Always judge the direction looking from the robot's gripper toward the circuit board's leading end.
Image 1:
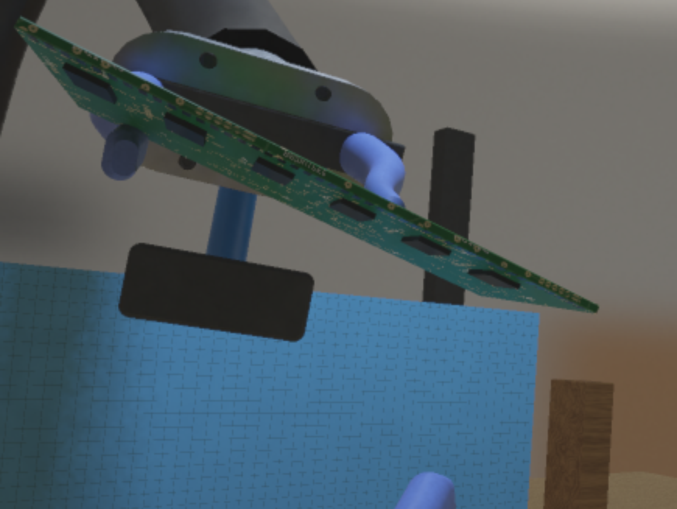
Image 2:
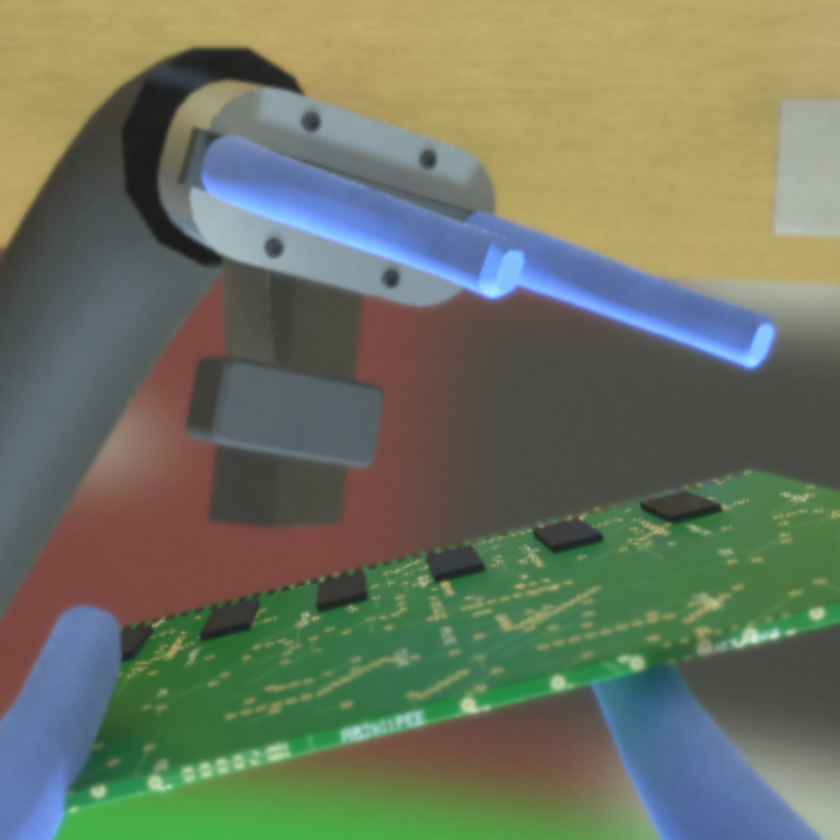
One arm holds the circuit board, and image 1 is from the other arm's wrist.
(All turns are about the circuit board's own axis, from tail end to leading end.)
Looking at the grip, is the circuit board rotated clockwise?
no

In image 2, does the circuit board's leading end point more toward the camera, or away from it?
away
